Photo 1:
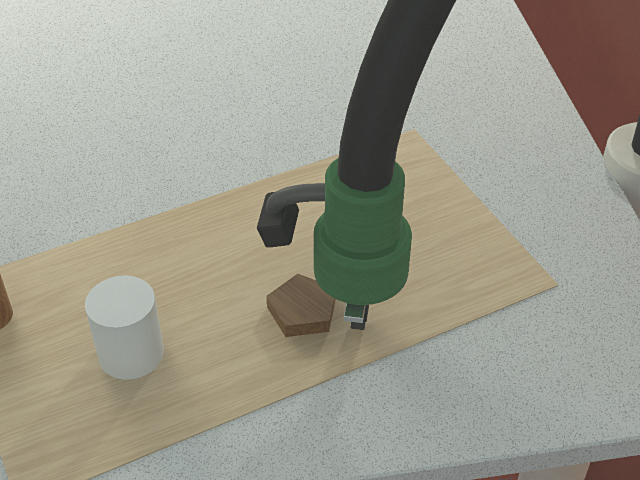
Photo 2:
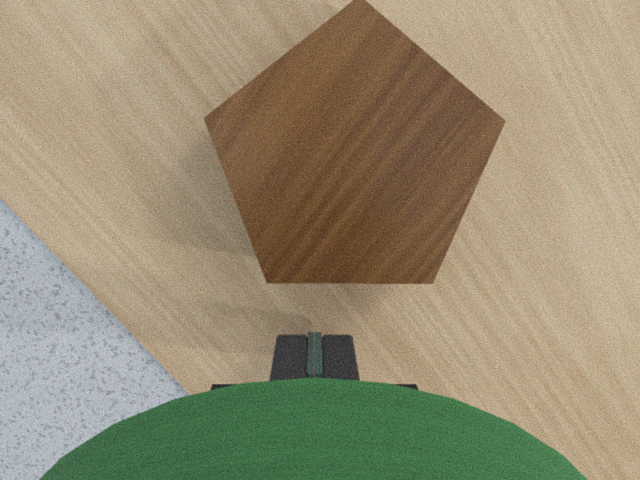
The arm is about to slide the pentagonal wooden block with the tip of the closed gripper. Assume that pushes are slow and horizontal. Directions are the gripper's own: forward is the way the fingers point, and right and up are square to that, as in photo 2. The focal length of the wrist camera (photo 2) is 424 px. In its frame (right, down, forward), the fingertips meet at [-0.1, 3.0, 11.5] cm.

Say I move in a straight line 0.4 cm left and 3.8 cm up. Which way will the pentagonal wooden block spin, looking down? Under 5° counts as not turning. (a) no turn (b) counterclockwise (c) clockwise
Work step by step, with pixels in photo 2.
The push goes from [314, 351] to [297, 213].
In photo 2, it goes mostly up.
The center of mass is at [350, 164].
The push's line passes left of the center of mass.
Pushing up, left of the center of mass, turns it clockwise.
Answer: c
